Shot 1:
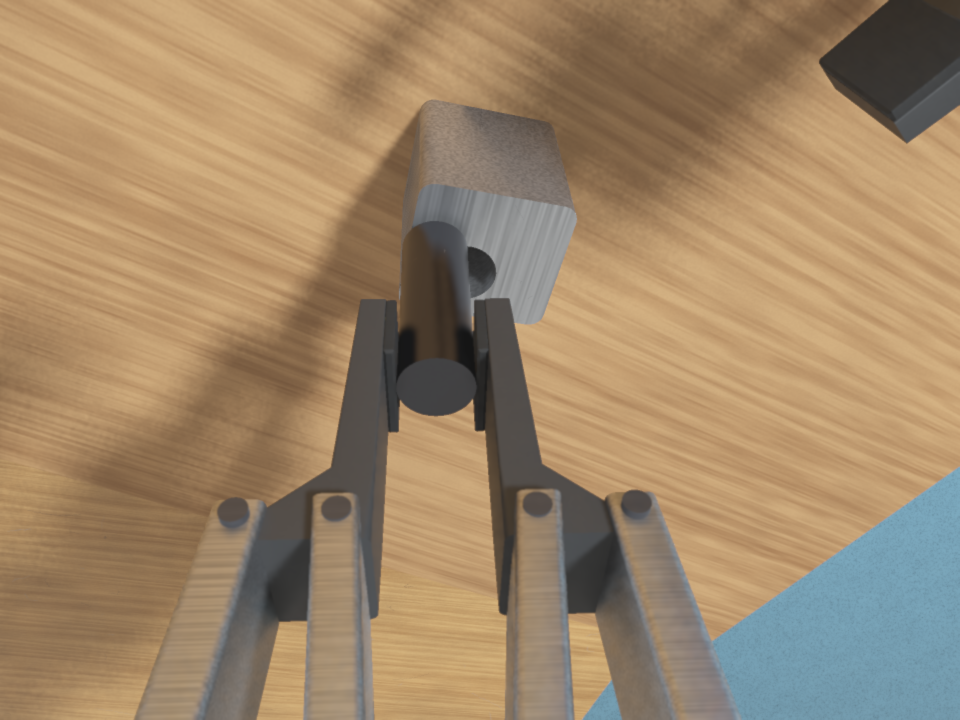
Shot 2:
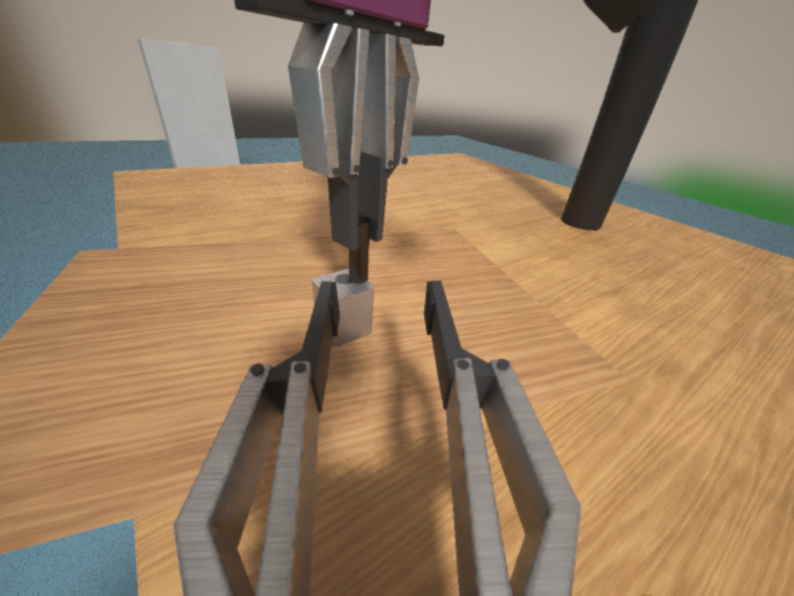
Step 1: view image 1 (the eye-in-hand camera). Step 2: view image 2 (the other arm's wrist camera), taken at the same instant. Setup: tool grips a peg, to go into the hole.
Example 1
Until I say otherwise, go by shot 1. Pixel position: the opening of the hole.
(464, 273)

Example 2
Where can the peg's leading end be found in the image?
(434, 249)

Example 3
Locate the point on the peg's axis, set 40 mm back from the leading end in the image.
(436, 358)

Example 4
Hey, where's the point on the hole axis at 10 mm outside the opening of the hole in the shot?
(465, 297)

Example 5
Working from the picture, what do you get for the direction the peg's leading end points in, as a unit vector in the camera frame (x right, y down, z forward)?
[-0.05, -0.66, 0.75]

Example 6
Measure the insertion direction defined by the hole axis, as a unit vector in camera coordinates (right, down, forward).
[-0.05, -0.66, 0.75]

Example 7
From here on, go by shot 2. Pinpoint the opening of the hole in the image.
(344, 278)

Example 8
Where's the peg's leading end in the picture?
(358, 278)

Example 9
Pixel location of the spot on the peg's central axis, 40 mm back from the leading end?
(359, 231)

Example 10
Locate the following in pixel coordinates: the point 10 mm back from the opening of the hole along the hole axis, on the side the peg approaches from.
(344, 268)

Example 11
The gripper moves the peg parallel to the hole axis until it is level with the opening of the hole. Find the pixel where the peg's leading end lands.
(358, 280)

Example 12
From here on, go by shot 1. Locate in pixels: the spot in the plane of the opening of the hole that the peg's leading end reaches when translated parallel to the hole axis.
(434, 245)

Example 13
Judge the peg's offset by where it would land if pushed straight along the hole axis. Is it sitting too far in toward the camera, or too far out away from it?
Too far in toward the camera

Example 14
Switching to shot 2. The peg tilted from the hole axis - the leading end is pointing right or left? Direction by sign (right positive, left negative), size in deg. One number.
0.0
